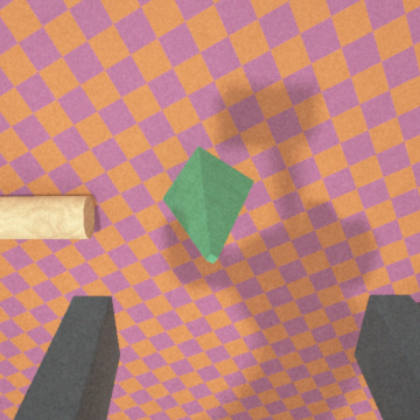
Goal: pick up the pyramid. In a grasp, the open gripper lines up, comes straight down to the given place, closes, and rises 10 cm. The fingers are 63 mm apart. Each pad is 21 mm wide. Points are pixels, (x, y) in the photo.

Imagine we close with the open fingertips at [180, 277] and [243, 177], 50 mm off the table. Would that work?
Yes.
